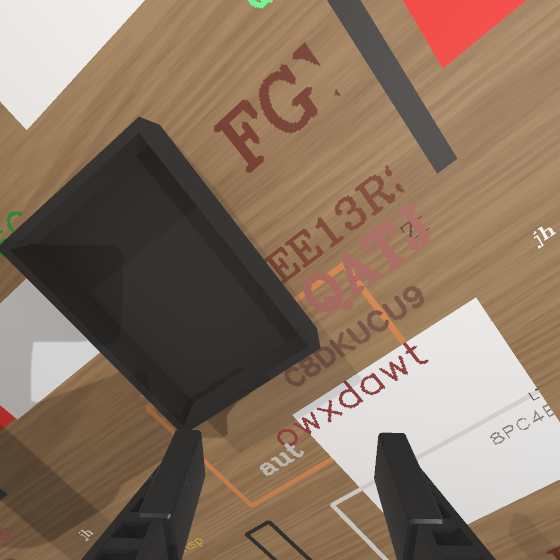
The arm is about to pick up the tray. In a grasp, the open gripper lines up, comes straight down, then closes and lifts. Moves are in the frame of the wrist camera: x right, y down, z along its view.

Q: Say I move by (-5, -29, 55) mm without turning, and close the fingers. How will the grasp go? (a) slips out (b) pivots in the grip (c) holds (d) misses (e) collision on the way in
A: d

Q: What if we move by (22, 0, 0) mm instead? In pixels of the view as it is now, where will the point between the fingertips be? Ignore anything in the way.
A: (372, 454)

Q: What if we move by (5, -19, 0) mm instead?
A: (306, 383)

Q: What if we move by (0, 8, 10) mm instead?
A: (288, 462)
